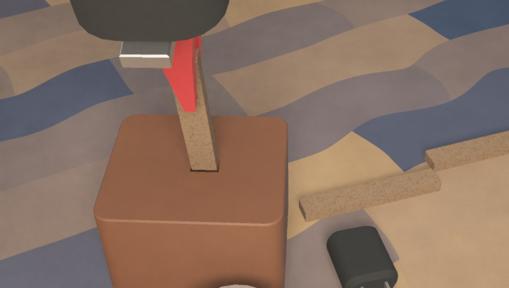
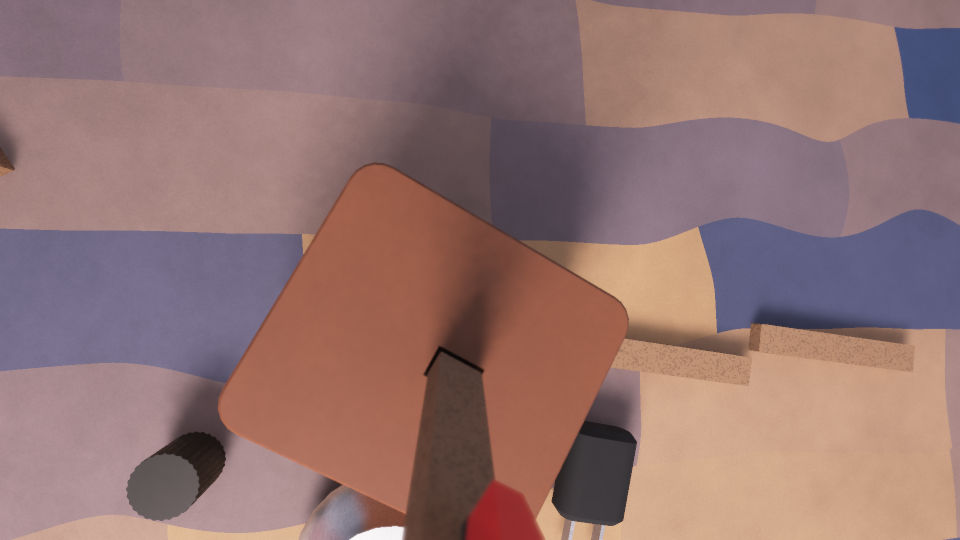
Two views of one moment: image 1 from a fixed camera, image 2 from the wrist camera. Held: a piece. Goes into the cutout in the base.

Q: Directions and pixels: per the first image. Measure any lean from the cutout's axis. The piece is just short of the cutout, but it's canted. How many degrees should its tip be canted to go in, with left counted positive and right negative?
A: +3°
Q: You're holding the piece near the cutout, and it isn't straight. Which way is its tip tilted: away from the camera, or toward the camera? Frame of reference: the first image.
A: away
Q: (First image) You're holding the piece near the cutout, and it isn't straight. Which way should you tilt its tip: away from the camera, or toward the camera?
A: toward
